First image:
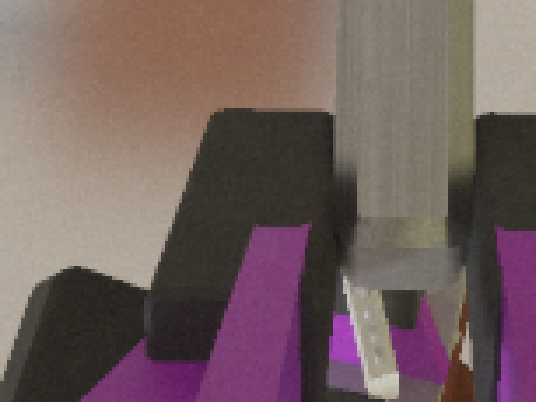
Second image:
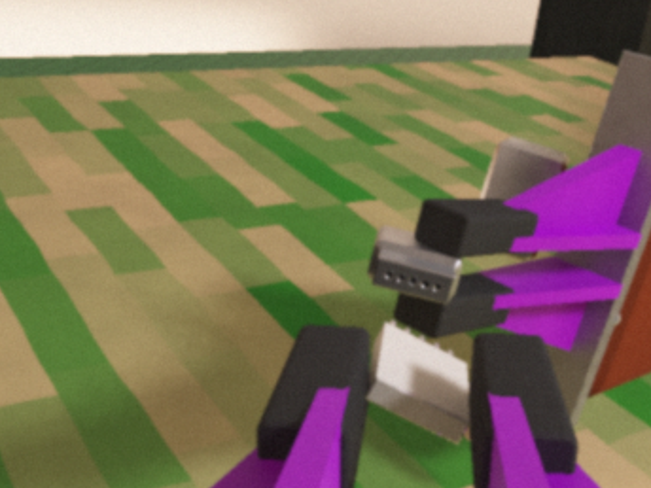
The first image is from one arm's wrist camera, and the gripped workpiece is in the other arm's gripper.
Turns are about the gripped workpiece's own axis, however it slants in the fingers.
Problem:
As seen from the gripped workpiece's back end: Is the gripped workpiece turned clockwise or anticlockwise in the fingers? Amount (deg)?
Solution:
26 deg clockwise

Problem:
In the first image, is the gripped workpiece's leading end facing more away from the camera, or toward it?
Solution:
Toward

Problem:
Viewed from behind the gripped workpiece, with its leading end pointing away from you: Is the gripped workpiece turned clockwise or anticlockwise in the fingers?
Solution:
Clockwise
